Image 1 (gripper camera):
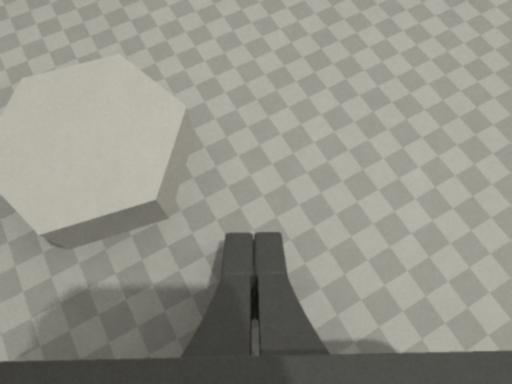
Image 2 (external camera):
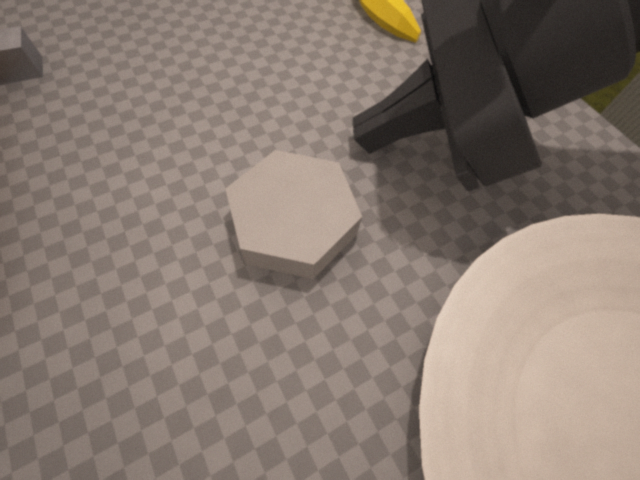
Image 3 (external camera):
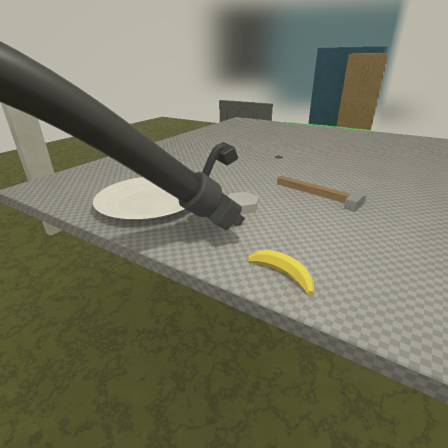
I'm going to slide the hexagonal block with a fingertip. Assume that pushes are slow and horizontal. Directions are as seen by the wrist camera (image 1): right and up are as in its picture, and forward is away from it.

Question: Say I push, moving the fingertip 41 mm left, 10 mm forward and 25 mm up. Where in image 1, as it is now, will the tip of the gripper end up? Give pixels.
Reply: [145, 182]

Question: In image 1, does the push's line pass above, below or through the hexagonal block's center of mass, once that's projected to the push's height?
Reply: Through it

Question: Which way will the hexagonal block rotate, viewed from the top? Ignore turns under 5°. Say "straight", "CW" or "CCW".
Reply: straight
